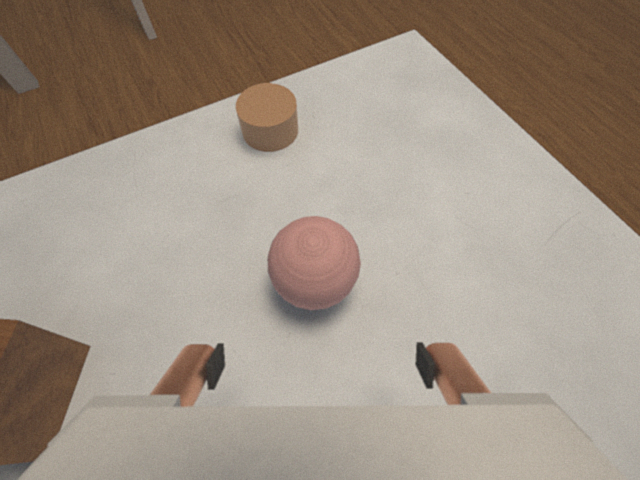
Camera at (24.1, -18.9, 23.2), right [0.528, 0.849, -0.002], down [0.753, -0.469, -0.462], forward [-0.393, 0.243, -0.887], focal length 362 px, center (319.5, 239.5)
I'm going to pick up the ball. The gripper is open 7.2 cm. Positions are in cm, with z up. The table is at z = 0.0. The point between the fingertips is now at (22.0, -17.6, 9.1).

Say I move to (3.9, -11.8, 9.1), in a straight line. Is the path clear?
Yes

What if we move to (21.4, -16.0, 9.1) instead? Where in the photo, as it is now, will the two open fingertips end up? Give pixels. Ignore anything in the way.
(255, 318) and (437, 317)

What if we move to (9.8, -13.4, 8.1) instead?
(204, 126) and (333, 125)

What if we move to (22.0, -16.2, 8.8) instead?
(259, 336) and (441, 335)

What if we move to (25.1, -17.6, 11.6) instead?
(251, 436) and (507, 435)
